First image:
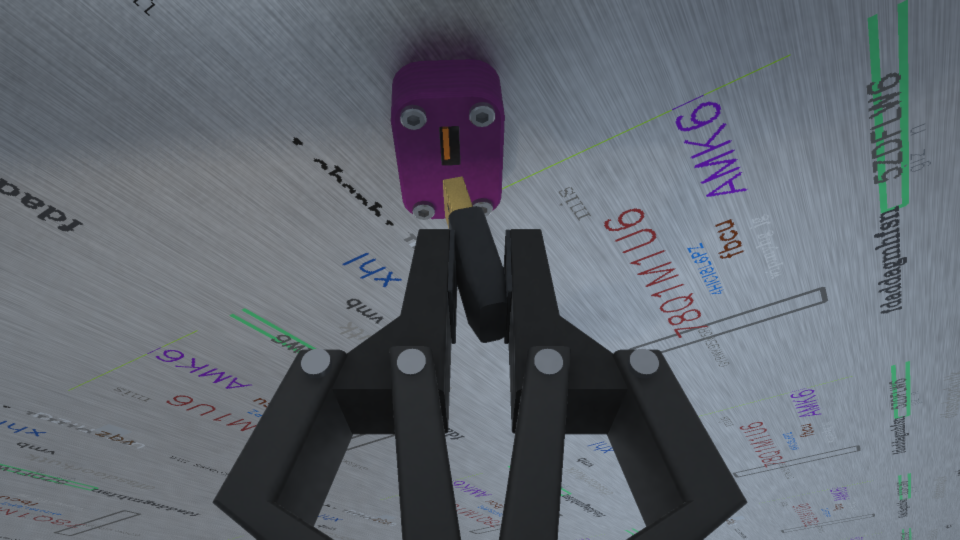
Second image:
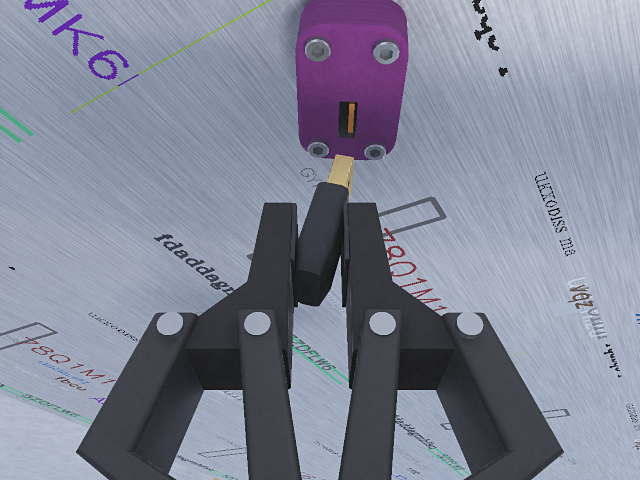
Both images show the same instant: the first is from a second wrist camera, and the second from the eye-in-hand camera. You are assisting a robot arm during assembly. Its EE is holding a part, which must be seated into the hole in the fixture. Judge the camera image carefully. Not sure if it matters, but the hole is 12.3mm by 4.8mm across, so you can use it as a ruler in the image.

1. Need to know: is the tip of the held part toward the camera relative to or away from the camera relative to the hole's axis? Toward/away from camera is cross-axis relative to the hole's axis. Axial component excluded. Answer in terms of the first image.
toward
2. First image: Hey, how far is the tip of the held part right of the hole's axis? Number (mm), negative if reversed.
0.2
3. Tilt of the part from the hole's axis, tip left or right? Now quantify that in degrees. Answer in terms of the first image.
10.6° left
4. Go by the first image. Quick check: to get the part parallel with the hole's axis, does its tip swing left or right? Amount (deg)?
10.6° right
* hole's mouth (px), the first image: (450, 146)
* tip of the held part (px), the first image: (453, 197)
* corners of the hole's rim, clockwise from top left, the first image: (438, 126), (459, 125), (460, 164), (441, 165)
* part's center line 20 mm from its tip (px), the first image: (475, 265)
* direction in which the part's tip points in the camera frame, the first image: [-0.25, -0.77, 0.59]
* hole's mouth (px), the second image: (347, 120)
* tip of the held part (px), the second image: (344, 172)
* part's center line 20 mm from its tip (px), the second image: (324, 235)
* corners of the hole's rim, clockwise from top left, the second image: (339, 101), (358, 101), (355, 138), (337, 137)
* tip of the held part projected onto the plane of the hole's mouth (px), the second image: (346, 123)
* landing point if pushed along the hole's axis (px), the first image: (450, 143)
